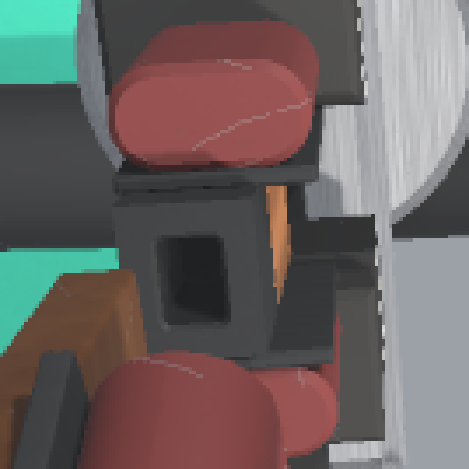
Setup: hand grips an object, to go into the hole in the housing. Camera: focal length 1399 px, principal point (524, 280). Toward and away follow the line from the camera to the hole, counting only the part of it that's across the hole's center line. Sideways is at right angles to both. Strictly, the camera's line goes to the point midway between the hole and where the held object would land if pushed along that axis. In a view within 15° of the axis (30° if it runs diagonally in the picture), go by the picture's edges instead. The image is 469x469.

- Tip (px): (104, 323)
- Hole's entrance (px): (190, 282)
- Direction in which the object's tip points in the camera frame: [-0.07, -0.33, 0.94]
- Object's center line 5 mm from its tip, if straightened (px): (92, 342)
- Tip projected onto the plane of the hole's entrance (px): (158, 238)
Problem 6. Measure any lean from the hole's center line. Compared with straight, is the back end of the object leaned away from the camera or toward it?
Away from the camera
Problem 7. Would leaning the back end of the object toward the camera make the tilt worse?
No
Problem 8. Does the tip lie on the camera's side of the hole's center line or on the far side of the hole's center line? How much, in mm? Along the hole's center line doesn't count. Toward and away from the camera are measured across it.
2 mm to the camera's side
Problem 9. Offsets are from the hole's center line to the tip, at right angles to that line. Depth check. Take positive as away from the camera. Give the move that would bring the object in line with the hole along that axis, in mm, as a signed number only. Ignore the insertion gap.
+2
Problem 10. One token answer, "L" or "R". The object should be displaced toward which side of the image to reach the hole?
R
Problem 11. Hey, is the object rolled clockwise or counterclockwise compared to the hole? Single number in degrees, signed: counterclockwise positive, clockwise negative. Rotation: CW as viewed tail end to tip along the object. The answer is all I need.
1
